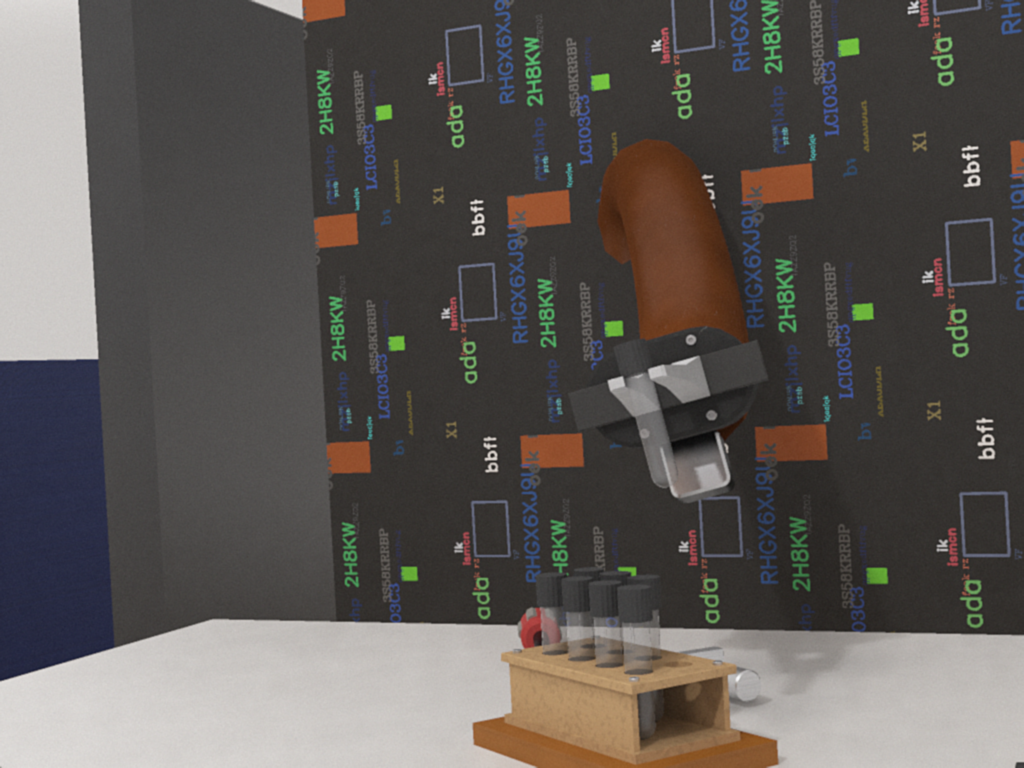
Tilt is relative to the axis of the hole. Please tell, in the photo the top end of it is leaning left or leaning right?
left

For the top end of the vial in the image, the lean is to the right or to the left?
left

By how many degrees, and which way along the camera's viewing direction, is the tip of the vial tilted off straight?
5.2° toward the camera

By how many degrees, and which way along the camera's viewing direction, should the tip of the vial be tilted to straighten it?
5.2° away from the camera
